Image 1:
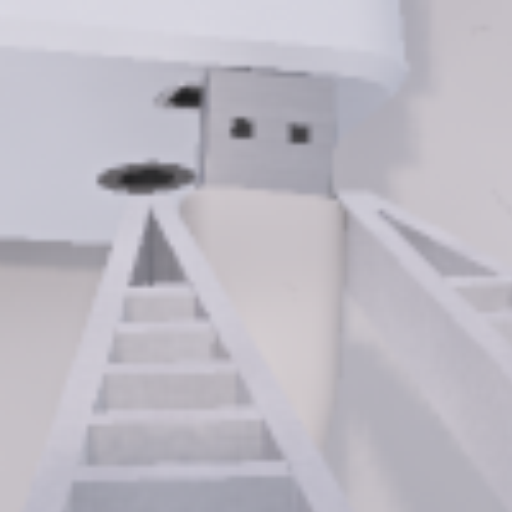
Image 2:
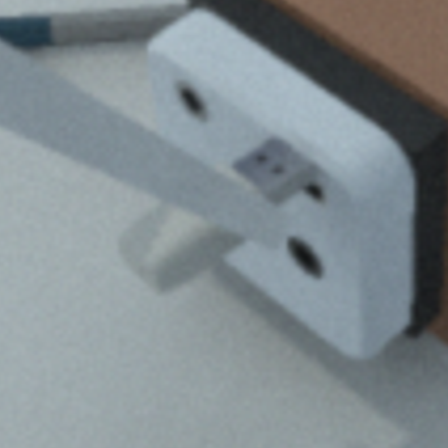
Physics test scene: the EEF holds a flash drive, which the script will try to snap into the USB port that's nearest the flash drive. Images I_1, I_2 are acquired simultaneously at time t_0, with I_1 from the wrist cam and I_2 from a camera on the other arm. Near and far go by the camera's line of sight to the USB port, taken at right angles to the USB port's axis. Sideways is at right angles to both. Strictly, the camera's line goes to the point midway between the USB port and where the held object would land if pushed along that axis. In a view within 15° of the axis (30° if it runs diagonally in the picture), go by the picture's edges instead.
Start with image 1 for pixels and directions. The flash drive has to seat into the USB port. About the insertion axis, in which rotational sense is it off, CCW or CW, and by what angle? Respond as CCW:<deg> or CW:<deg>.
CCW:13
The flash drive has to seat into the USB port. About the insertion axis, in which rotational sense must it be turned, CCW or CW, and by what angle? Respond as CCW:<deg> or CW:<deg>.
CW:13
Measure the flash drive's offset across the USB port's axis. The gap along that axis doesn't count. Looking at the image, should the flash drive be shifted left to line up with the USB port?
Yes
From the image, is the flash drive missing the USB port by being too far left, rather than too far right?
No
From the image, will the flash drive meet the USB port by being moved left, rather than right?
Yes
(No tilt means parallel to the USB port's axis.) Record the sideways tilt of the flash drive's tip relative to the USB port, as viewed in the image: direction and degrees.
Right, 7°
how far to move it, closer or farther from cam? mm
farther, 7.0 mm
